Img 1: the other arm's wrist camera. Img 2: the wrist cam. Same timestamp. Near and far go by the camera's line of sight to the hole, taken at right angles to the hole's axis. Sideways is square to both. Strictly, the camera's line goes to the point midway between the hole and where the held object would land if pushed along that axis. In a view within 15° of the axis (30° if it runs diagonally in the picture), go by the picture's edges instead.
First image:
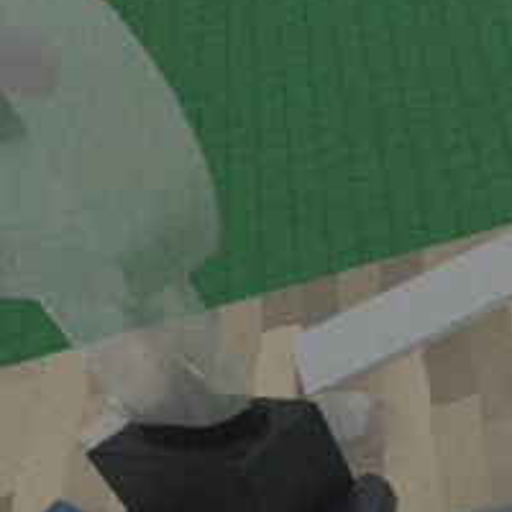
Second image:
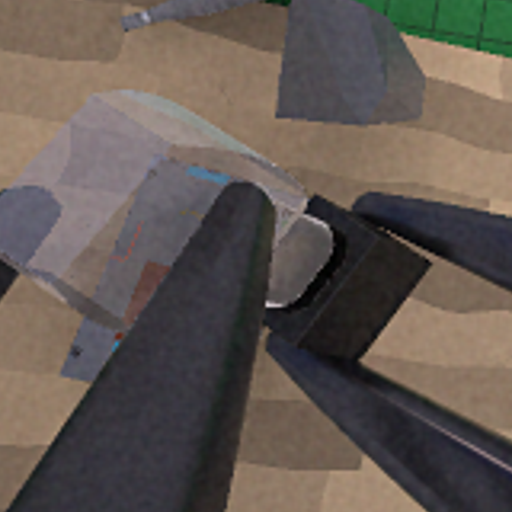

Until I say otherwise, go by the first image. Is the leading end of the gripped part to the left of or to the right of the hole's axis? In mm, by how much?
0 mm
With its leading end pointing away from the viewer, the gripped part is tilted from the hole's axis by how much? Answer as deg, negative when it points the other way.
2
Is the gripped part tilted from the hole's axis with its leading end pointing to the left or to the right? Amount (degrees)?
right, 3°
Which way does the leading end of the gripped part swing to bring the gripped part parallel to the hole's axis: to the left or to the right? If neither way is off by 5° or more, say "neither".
neither
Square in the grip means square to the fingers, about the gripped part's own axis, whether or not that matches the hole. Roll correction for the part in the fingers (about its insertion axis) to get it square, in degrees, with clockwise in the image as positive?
-32°
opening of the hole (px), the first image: (205, 424)
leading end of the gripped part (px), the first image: (193, 404)
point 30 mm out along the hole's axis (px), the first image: (67, 196)
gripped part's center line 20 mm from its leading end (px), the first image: (96, 262)
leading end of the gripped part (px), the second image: (294, 263)
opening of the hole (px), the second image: (304, 267)
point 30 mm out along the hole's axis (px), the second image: (185, 224)
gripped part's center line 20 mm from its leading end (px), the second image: (225, 239)
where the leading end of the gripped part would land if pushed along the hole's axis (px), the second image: (304, 267)
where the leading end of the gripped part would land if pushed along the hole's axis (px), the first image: (205, 424)
